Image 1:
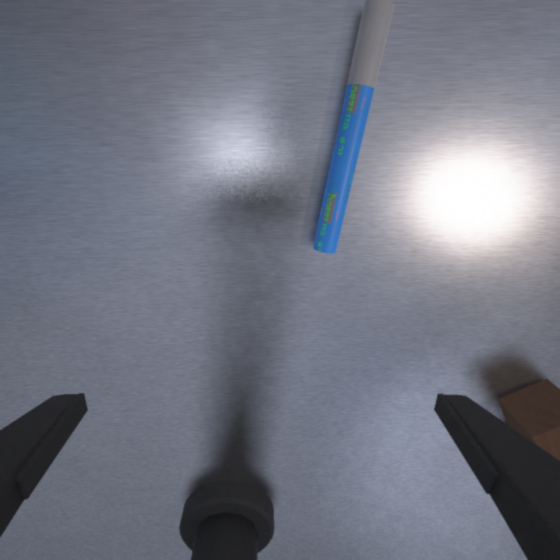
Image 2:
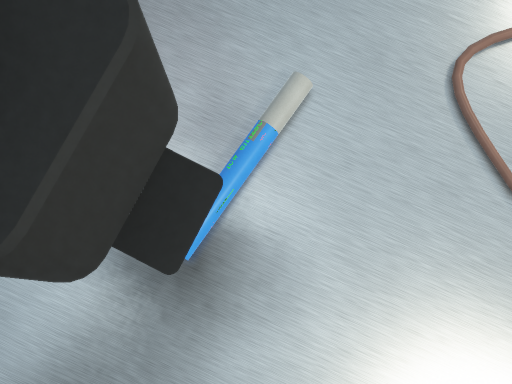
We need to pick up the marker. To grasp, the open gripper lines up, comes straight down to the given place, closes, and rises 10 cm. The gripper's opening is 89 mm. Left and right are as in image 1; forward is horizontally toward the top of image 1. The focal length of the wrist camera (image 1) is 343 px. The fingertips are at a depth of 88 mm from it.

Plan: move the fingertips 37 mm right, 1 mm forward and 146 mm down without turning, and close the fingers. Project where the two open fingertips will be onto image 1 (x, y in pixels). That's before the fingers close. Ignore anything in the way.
(254, 241) and (390, 243)

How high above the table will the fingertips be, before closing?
19 mm

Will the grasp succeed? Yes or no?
No

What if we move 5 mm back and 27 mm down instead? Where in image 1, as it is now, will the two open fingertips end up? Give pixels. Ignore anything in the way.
(130, 356) and (396, 357)

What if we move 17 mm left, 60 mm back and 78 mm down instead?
(151, 390) and (319, 390)

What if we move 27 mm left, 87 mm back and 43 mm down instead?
(112, 488) and (306, 486)
